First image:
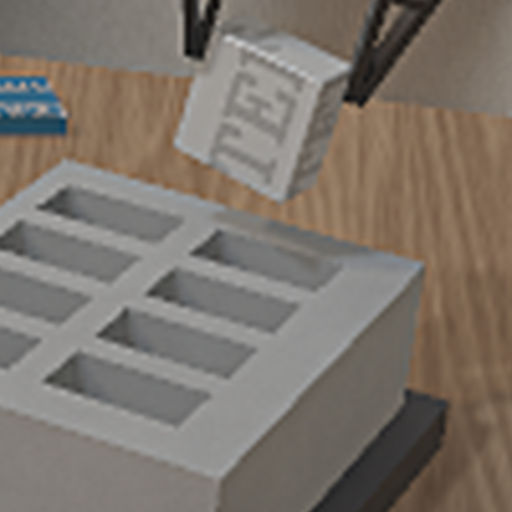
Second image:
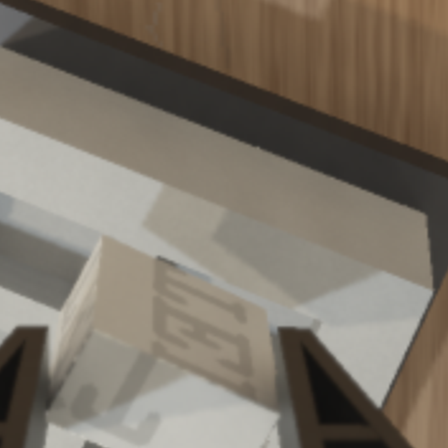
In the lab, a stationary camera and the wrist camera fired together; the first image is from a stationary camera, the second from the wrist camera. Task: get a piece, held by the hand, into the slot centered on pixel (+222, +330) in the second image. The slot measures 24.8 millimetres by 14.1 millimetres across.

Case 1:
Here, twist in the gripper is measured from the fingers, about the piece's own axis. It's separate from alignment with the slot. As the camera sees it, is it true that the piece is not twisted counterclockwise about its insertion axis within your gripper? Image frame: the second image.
Yes
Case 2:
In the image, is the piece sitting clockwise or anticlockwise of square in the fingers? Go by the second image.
clockwise
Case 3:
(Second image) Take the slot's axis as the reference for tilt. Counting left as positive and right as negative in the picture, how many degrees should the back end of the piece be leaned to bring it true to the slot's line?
9°
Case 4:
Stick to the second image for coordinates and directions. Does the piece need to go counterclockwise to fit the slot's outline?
Yes
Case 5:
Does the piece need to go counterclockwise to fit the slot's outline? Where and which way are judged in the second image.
Yes
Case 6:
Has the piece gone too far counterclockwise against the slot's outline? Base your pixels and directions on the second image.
No
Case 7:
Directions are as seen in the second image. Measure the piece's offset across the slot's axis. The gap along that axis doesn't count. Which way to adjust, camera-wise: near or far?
Far.
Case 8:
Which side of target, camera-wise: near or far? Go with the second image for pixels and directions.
Near.
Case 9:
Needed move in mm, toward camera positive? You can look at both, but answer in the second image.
-7 mm
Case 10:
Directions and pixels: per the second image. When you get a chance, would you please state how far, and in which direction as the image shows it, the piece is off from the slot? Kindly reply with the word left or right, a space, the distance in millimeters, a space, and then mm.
left 9 mm
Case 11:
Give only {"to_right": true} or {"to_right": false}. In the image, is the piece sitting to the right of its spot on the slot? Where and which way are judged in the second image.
{"to_right": false}
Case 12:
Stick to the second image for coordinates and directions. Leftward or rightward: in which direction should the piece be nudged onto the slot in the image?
Rightward
